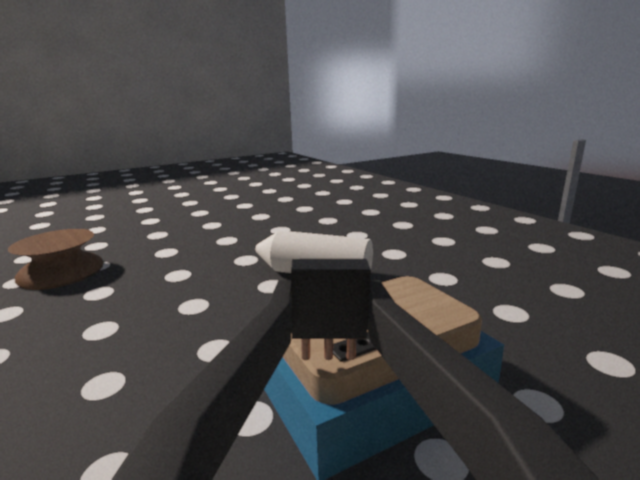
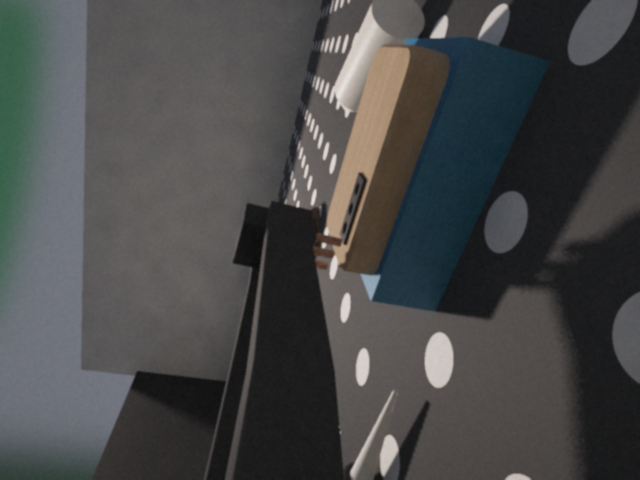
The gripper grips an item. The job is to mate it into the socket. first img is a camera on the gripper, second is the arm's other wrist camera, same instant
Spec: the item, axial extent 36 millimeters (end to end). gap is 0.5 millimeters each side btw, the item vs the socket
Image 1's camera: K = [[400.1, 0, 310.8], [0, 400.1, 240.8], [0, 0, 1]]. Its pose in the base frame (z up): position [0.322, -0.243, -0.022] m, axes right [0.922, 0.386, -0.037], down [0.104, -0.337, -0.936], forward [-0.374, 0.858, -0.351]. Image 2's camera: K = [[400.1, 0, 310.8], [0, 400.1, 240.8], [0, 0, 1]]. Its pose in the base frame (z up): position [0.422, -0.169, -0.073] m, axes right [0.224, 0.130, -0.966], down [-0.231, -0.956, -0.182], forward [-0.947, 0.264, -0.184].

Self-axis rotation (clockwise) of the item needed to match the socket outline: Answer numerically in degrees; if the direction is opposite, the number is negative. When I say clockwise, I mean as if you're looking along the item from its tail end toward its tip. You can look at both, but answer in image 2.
-26
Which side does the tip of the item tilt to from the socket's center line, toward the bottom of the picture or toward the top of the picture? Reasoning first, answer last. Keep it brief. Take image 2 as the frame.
Tip at (333, 254)
30 mm back along its center line: (255, 238)
If it were straight, that would be at (254, 240)
The difference has a component of 2.7 px toward the top of the picture
At about 2.74 px/mm, that's 2.7 / 2.74 = 1.0 mm
Its tail end leans asin(1.0 / 30) = 2° that way, so its tip points toward the bottom of the picture
Final answer: down
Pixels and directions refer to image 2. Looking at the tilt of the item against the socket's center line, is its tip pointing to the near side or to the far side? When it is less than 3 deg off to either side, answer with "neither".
neither
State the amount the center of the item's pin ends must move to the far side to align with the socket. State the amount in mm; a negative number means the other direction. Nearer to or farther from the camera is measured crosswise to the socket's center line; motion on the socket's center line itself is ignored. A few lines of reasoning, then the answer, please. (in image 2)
Image 2: tip at (333, 254), socket at (350, 208)
Image 1: tip at (328, 357), socket at (363, 341)
Let g be the gap along the axis, d the offset away from image 2's camera, and s the offset downward in image 2
s ≈ 18.3 mm
In image 2 it looks 2.7 mm out along the axis: 0.97 g + 0.26 d - 0.02 s = 2.7
In image 1 it looks -12.1 mm across the axis (right is positive): -0.84 d - 0.55 s = -12.1
Solving: g = 2.5 mm, d = 2.4 mm
Final answer: -2.4
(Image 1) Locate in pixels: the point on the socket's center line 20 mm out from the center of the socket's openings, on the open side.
(363, 295)
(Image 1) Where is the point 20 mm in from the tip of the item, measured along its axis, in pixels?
(329, 307)
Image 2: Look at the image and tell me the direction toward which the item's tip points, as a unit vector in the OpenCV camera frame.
[0.96, 0.21, 0.21]
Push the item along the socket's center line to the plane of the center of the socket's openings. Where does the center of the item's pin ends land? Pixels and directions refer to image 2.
(339, 256)
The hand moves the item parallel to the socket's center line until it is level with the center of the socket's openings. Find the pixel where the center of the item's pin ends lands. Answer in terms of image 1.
(328, 363)
